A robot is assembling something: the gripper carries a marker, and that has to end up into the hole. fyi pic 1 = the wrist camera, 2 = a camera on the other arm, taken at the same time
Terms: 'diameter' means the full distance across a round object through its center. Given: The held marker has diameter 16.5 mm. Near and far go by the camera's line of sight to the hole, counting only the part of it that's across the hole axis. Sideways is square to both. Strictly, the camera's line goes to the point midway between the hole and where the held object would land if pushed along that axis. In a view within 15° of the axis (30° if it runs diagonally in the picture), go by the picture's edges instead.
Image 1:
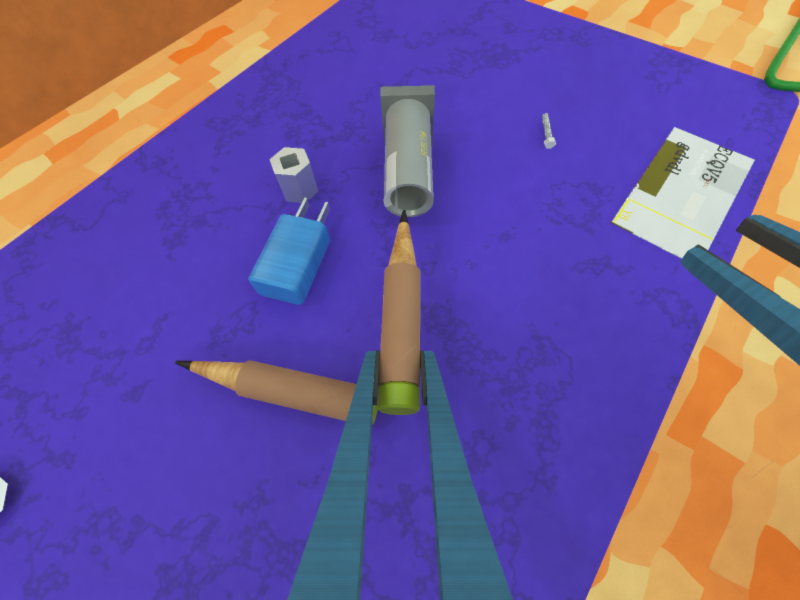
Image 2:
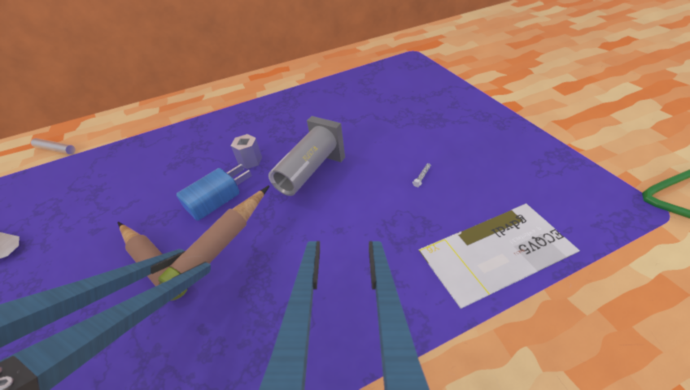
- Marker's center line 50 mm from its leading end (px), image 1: (401, 300)
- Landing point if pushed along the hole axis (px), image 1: (404, 192)
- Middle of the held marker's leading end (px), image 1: (404, 210)
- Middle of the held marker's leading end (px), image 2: (268, 185)
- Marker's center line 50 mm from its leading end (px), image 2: (222, 232)
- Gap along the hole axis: 12 mm
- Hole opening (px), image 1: (408, 201)

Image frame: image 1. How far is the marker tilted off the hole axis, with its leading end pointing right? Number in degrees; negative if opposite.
1.3

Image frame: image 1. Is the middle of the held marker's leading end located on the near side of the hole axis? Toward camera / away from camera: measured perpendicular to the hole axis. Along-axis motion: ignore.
Yes

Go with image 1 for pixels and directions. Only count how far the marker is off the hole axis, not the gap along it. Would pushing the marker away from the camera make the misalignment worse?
No

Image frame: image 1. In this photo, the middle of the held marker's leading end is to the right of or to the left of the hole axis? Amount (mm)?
Left, 2 mm
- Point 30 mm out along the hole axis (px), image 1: (408, 249)
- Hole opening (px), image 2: (282, 183)
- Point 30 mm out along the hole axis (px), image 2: (258, 208)
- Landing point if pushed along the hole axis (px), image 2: (278, 176)

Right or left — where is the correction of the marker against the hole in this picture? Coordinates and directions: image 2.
Right

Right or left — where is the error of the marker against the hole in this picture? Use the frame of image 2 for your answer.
Left

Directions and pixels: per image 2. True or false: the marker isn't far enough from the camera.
True

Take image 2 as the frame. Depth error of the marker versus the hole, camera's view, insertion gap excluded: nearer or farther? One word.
nearer
